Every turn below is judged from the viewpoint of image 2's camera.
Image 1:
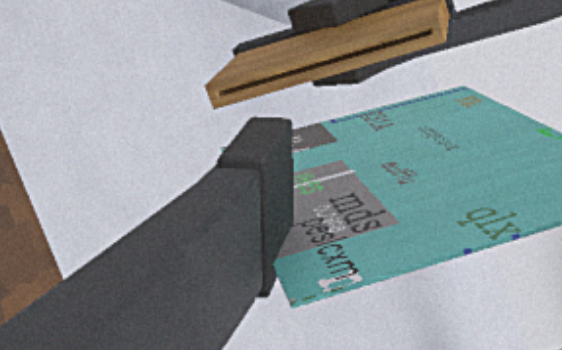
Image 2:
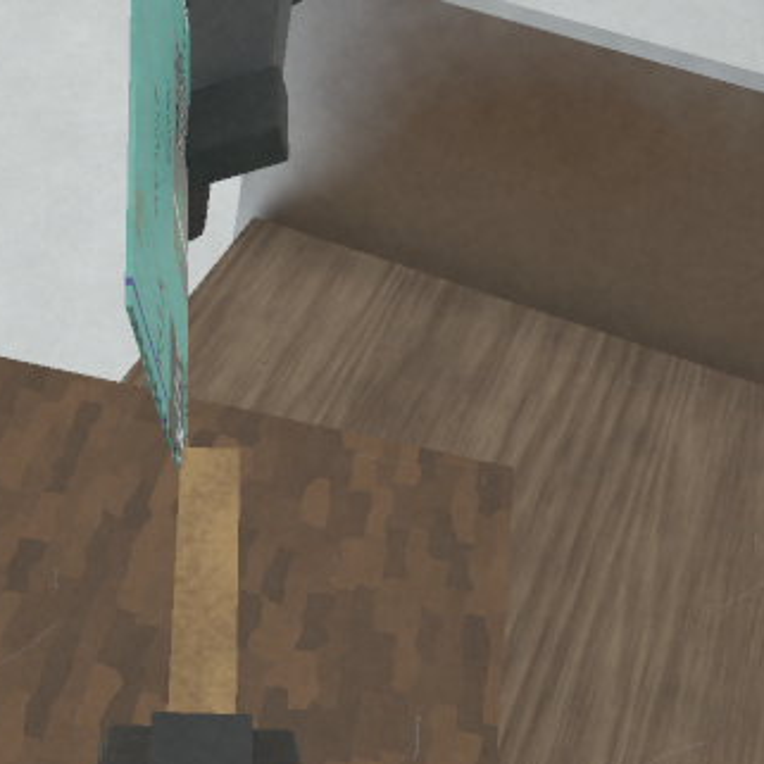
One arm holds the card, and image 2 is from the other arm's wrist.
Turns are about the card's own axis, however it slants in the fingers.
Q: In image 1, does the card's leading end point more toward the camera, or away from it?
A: away
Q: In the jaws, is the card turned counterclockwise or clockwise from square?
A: clockwise
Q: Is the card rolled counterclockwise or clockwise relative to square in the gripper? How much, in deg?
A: clockwise, 13°
